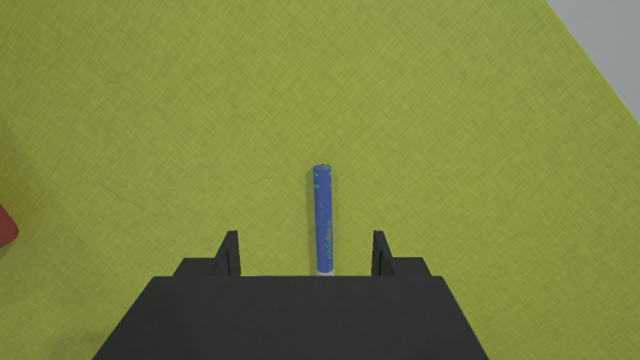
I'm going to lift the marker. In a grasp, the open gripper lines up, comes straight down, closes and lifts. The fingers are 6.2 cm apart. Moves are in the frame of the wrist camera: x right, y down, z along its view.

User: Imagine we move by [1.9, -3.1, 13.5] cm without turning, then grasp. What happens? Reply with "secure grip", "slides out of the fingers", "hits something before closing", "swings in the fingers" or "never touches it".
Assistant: secure grip

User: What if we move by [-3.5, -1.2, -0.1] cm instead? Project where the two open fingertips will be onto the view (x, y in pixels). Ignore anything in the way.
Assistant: [164, 225] and [297, 225]

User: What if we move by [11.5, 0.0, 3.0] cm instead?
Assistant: [459, 240] and [570, 240]
